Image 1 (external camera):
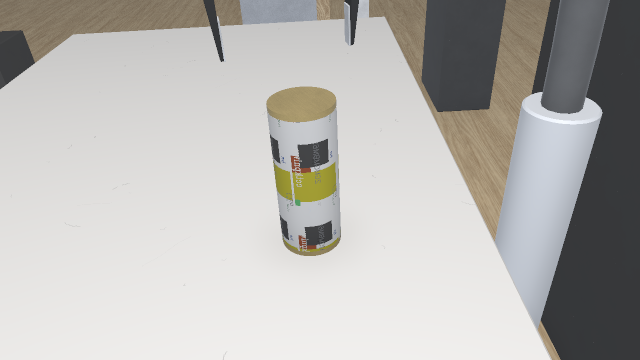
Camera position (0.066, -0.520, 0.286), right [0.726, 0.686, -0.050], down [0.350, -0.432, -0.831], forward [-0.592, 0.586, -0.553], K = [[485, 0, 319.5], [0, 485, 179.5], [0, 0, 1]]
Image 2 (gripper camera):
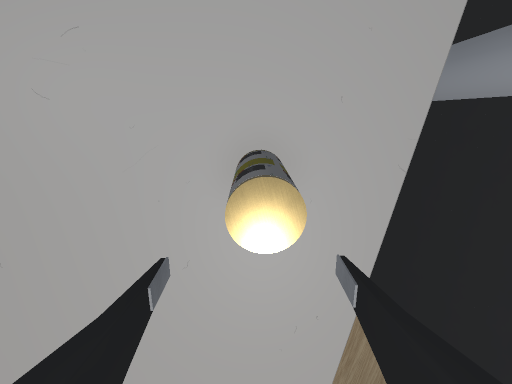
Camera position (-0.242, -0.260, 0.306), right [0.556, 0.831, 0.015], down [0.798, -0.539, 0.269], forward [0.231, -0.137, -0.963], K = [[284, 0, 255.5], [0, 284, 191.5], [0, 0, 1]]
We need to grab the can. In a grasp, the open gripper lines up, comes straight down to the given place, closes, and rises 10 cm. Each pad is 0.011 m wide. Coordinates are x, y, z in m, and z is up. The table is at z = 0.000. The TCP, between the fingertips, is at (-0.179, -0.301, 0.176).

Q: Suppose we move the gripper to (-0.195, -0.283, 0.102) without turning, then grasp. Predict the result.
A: It's held firmly, and lifts cleanly.

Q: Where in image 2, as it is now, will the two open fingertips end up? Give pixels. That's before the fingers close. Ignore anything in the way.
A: (203, 186) and (318, 185)

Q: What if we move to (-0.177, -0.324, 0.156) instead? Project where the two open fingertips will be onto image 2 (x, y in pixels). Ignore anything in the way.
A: (151, 270) and (294, 268)

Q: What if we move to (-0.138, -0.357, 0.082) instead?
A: (178, 277) and (274, 275)

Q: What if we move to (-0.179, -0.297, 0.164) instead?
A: (182, 250) and (336, 248)

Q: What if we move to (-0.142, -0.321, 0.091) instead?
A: (206, 258) and (308, 257)

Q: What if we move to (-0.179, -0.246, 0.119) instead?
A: (256, 181) and (381, 180)

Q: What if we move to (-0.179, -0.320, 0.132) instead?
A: (165, 245) and (292, 244)

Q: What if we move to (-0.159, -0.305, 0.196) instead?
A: (178, 324) and (362, 321)

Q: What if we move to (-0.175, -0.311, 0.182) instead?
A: (156, 289) and (326, 287)
